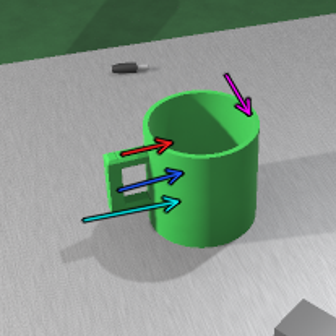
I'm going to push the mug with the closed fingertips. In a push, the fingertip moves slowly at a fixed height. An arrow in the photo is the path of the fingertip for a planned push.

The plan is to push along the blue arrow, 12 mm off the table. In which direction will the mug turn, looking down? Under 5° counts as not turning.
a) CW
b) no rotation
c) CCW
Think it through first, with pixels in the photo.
The push goes from [118, 190] to [181, 173].
In the photo, it goes mostly right.
The center of mass is at [193, 176]. Projected to the push's height, it's at [194, 199].
The push's line passes above the center of mass.
Pushing right, above the center of mass, turns it clockwise.
Answer: a
